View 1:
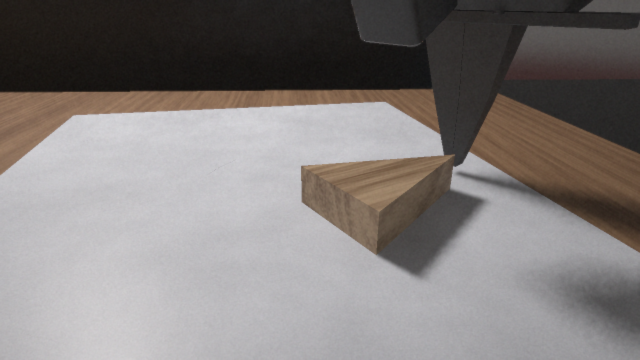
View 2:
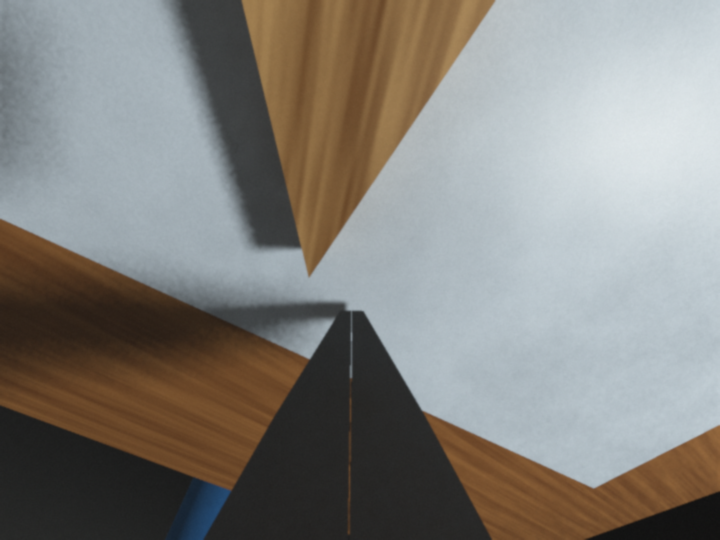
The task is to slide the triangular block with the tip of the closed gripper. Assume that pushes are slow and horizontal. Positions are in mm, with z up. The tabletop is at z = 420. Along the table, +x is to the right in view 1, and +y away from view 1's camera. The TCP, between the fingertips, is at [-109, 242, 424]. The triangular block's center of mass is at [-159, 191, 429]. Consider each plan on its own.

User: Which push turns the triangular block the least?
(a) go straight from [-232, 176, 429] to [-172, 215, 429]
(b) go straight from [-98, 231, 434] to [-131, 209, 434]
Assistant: (b)

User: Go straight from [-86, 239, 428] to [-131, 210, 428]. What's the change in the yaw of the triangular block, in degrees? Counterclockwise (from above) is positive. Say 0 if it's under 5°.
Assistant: 0

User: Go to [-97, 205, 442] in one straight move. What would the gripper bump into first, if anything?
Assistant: Nothing
